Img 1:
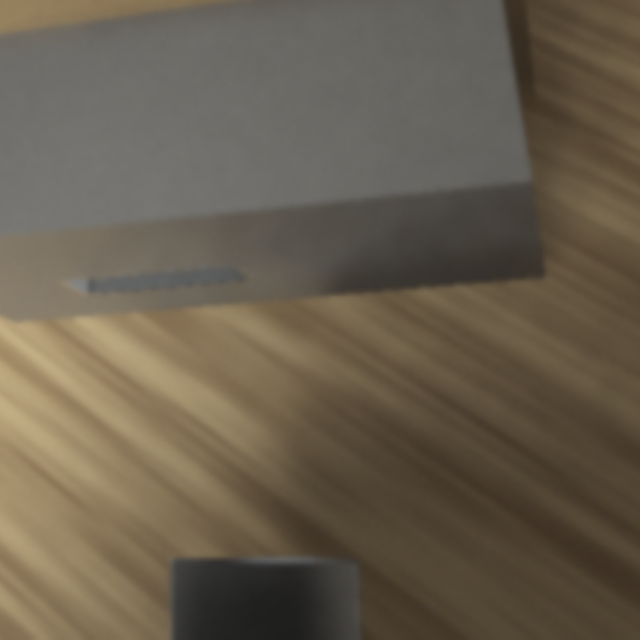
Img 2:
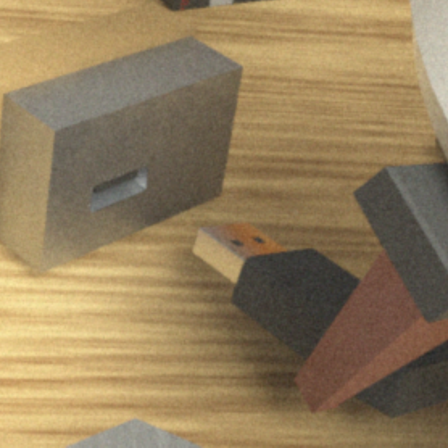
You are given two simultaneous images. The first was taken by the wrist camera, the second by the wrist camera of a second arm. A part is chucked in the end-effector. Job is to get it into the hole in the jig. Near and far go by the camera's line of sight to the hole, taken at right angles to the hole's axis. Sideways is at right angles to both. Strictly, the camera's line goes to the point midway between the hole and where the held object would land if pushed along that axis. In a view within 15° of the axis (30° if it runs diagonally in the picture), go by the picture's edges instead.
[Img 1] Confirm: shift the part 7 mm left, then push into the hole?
No. Tilt the part's rear end 2° right, pivoting on its tip. Roll it 15° counterclockwise, as seen from its rear end. Then make that move, and guide it straight in.
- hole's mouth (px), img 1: (157, 280)
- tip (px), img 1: (263, 558)
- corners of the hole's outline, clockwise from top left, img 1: (62, 281), (233, 265), (250, 279), (88, 294)
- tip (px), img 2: (219, 236)
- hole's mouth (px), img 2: (119, 188)
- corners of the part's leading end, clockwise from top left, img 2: (198, 226), (247, 221), (239, 245), (190, 251)
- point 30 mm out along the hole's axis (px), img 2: (247, 282)
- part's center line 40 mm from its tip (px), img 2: (413, 376)
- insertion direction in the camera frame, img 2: [-0.64, -0.37, 0.67]
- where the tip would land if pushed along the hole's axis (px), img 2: (146, 184)
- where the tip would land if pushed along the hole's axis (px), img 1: (249, 276)
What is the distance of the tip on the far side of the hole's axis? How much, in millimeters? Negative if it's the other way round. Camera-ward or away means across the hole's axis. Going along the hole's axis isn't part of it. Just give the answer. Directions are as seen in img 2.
+6
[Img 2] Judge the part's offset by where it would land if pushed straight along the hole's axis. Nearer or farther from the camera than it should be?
farther
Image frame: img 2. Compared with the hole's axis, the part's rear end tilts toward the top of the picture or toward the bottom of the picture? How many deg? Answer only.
0°
